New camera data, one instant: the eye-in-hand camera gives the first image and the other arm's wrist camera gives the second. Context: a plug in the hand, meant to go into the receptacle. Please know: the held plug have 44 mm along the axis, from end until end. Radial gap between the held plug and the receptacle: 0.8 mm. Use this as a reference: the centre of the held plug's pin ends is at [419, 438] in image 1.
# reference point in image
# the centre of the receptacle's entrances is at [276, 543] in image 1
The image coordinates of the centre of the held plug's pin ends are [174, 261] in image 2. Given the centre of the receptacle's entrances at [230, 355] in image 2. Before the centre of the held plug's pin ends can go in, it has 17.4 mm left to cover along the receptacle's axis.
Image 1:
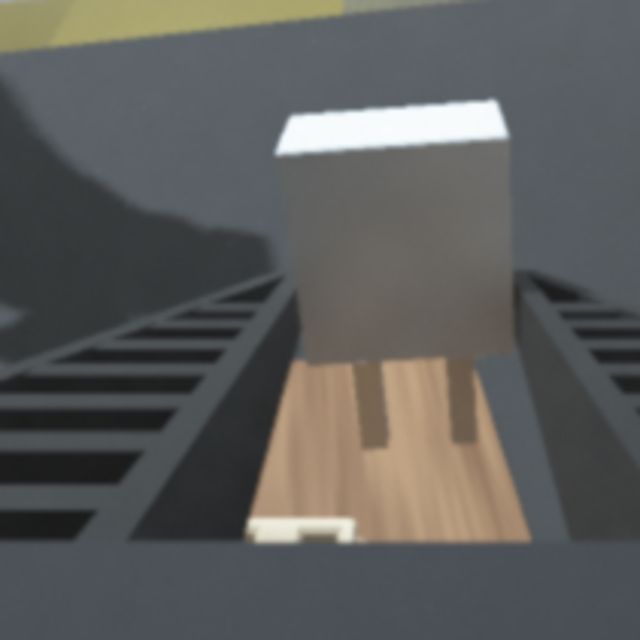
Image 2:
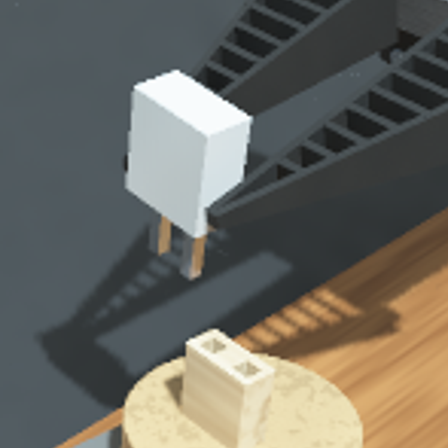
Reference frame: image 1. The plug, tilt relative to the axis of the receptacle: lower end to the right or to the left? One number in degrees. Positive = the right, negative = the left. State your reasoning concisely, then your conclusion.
Lower end at [419, 438]
30 mm back along its center line: [402, 238]
If it were straight, that would be at [421, 242]
The difference has a component of 18.0 px to the left
At about 8.31 px/mm, that's 18.0 / 8.31 = 2.2 mm
Its rear end leans asin(2.2 / 30) = 4° that way, so its lower end points to the right
Answer: 4

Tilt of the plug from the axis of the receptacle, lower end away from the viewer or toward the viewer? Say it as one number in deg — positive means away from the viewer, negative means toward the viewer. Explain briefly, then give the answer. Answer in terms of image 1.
If it were straight, the plug would be seen about 49° from end-on
It's seen about 52° from end-on
Its rear end leans 52 - 49 = 3° away from the viewer, so its lower end points toward the viewer
Answer: -3
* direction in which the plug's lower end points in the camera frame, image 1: [0.08, 0.90, 0.43]
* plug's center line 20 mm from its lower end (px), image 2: [181, 192]
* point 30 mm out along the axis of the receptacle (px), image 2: [243, 249]
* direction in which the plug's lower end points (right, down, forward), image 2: [-0.05, 0.72, 0.69]
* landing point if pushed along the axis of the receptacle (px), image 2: [169, 320]
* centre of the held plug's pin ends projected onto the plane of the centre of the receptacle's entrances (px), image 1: [419, 531]

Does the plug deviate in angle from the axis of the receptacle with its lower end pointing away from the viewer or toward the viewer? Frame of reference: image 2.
away
